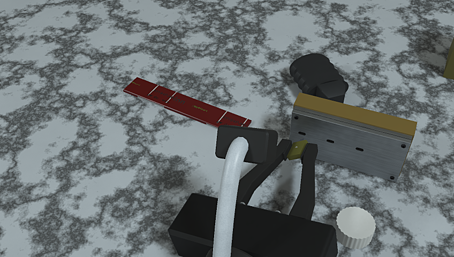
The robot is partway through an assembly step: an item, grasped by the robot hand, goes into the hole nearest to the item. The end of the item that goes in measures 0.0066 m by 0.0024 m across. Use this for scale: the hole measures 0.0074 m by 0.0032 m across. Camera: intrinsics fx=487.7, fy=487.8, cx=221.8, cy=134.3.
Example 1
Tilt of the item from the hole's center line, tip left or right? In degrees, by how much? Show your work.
Tip at (302, 139)
20 mm back along its center line: (296, 152)
If it were straight, that would be at (296, 152)
The difference has a component of 0.3 px left
At about 1.0 px/mm, that's 0.3 / 1.0 = 0.3 mm
Its tail end leans asin(0.3 / 20) = 1° that way, so its tip points right
Answer: right, 1°

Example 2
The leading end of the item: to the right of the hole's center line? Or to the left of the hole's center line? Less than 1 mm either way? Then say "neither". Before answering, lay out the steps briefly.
Tip at (302, 139), hole at (302, 133)
Gap along the axis ≈ 7.5 mm
Pushed straight in, it lands at (304, 134)
Its miss has a component of 2.9 px right
Scale that way ≈ 0.96 px/mm
Offset = 2.9 / 0.96 = 3.0 mm
Answer: right

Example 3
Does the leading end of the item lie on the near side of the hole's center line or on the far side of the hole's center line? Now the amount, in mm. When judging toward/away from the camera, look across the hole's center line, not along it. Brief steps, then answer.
Tip at (302, 139), hole at (302, 133)
Gap along the axis ≈ 7.5 mm
Pushed straight in, it lands at (304, 134)
Its miss has a component of 0.1 px to the far side
Scale that way ≈ 0.66 px/mm
Offset = 0.1 / 0.66 = 0.2 mm
Answer: far side, 0.2 mm

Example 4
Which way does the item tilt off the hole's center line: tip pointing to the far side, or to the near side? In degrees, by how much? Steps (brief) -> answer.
If it were straight, the item would be seen about 47° from end-on
It's seen about 47° from end-on
Its tail end leans 47 - 47 = 0°
Answer: 0°

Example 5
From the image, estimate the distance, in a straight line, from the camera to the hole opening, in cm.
52.0 cm

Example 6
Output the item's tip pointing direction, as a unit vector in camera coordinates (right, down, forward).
[0.41, -0.66, 0.63]

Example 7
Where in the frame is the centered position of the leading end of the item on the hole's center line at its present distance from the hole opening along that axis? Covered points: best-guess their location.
(299, 138)
